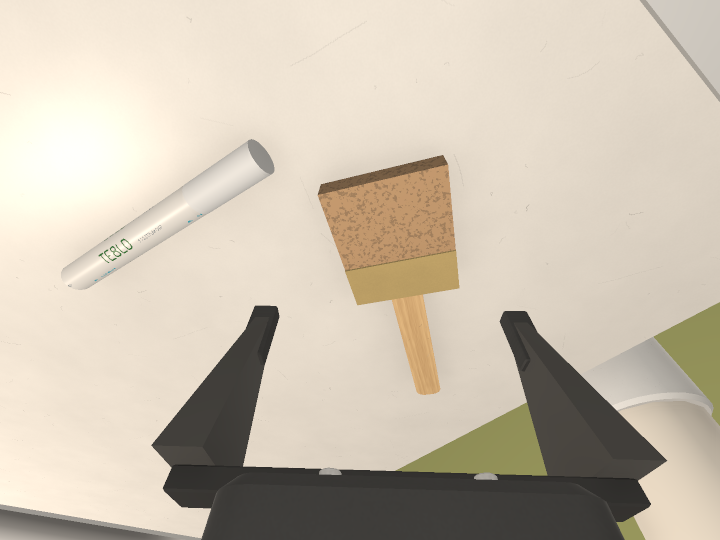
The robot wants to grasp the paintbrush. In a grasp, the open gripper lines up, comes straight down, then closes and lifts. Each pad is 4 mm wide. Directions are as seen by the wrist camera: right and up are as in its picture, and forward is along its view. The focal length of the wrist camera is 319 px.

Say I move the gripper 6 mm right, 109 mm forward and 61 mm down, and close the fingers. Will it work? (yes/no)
yes

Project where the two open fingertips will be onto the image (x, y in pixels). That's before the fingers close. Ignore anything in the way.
(323, 373) and (444, 376)

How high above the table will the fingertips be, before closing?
6 mm

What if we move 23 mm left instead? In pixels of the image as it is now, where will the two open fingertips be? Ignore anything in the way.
(222, 311) and (444, 316)

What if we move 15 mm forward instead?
(287, 307) and (486, 311)

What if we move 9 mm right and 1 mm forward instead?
(300, 310) and (520, 315)

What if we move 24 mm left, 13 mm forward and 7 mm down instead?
(233, 322) and (434, 327)
